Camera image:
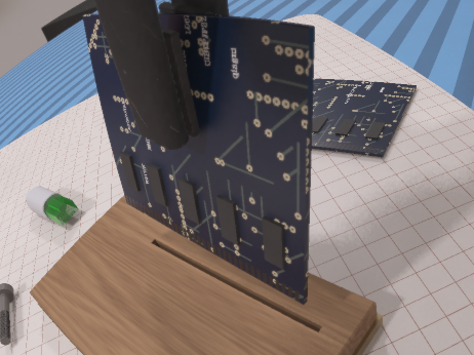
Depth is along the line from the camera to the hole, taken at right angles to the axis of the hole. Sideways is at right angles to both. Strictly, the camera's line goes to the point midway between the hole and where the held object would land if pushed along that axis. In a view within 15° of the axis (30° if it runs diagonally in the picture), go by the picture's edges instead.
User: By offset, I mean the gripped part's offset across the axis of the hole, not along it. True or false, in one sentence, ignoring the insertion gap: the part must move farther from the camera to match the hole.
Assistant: False, it must not move farther from the camera.

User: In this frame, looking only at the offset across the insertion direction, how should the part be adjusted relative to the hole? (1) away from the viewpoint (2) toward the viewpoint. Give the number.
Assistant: 2

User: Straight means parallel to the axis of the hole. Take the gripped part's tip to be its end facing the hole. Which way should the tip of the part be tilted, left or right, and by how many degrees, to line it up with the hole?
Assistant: Right, 13.3 degrees

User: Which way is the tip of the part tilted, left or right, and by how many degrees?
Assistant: Left, 13.3 degrees
